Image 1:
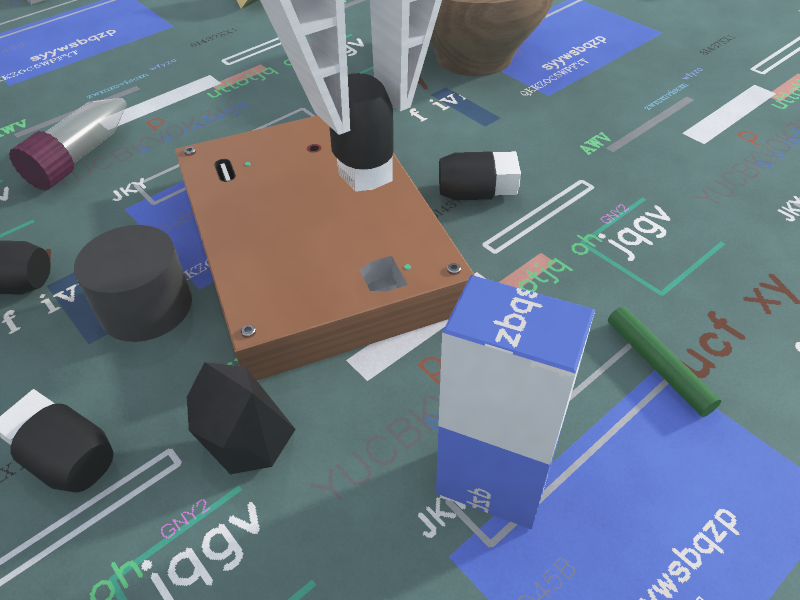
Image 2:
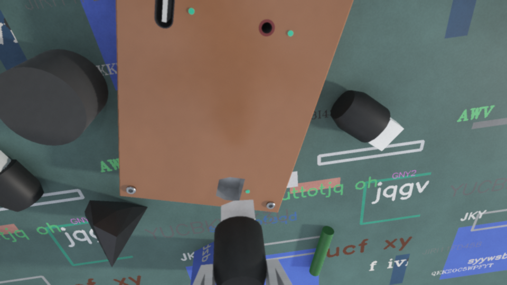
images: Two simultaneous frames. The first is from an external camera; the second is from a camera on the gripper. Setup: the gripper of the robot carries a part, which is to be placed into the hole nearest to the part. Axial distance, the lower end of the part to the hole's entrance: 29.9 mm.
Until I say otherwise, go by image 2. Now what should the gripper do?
Turn the part 13 degrees clockwise, as seen from its rear end. Shift the part 3.1 mm left and 13.3 mm farther from the camera. Then push it straight in.

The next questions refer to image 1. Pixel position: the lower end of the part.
[363, 176]

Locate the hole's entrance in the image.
[382, 275]

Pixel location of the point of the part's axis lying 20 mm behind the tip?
[360, 120]

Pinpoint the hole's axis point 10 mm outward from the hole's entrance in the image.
[380, 252]

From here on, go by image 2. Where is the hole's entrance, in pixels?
[229, 189]

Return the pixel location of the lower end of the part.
[237, 213]

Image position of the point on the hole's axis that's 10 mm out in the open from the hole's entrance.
[230, 203]

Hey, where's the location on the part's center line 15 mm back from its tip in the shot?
[239, 247]

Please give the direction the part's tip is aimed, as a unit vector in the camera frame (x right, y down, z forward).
[-0.08, -0.56, 0.83]

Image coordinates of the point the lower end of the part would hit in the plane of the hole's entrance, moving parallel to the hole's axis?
[235, 166]

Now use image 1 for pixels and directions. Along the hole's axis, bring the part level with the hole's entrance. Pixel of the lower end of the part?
[368, 248]

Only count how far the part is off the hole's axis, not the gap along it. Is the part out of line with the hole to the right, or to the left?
left

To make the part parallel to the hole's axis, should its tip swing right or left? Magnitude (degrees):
1 degree right
